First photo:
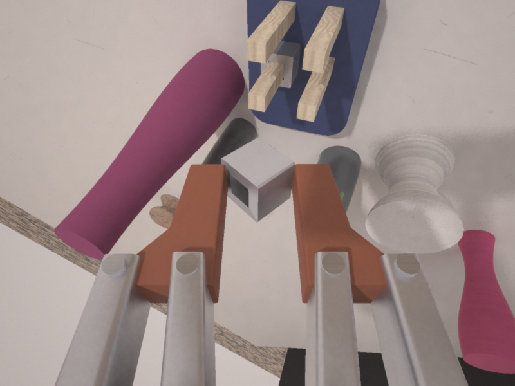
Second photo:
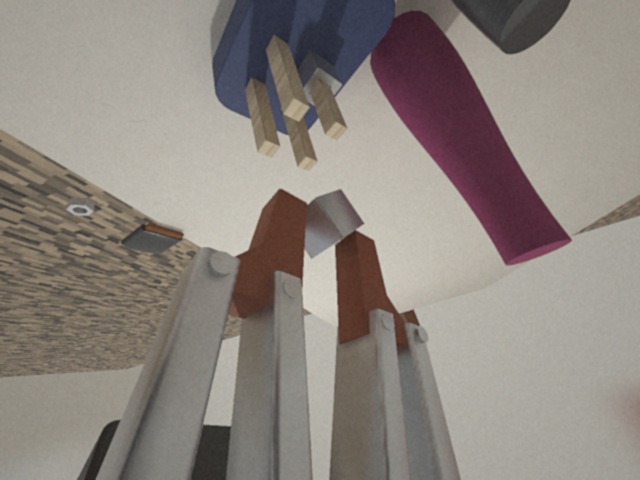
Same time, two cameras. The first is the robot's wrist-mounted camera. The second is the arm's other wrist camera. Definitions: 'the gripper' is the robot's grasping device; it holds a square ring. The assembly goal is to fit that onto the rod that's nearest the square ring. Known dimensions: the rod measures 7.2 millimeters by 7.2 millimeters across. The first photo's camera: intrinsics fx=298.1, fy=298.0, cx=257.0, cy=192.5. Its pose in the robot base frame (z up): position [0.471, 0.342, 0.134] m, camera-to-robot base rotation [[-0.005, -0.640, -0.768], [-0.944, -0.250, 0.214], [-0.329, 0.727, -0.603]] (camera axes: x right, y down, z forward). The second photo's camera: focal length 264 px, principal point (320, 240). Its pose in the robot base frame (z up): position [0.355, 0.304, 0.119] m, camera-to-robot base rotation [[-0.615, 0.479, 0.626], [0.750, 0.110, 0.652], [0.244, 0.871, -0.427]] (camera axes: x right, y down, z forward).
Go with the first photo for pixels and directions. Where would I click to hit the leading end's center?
(274, 167)
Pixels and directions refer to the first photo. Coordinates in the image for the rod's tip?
(306, 112)
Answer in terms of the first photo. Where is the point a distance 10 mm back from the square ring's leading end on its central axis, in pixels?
(250, 184)
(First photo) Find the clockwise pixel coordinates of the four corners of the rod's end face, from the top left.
(298, 103), (316, 106), (313, 121), (296, 118)
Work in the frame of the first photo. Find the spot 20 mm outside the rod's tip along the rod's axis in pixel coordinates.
(293, 144)
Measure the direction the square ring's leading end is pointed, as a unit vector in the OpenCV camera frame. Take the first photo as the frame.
[0.74, -0.51, 0.45]
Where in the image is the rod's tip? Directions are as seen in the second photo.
(296, 110)
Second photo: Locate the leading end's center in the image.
(314, 205)
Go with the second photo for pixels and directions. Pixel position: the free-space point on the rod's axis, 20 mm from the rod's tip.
(308, 149)
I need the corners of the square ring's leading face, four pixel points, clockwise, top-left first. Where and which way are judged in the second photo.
(286, 223), (315, 196), (341, 187), (313, 212)
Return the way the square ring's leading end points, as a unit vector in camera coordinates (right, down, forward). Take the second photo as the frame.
[-0.55, -0.83, 0.05]
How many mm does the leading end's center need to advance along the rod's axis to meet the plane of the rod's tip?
39.3 mm
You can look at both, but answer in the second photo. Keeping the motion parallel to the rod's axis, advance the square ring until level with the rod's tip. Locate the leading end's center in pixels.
(290, 123)
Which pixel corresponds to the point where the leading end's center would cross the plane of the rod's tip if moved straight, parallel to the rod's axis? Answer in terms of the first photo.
(304, 99)
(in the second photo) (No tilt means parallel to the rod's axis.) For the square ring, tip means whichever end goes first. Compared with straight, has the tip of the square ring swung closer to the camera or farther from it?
closer
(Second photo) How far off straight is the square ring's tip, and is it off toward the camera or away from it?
23°, toward the camera
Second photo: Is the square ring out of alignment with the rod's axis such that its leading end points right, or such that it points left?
left
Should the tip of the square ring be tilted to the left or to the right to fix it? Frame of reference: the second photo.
The tip should be tilted to the right.
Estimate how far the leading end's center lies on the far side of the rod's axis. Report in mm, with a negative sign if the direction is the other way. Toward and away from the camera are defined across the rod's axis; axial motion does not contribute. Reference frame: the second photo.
+4.9
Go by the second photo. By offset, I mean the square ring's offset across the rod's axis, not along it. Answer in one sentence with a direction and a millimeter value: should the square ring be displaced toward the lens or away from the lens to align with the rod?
It should be displaced 4.9 mm toward the lens.
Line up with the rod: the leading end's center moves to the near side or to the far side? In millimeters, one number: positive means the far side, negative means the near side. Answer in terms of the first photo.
+5.5
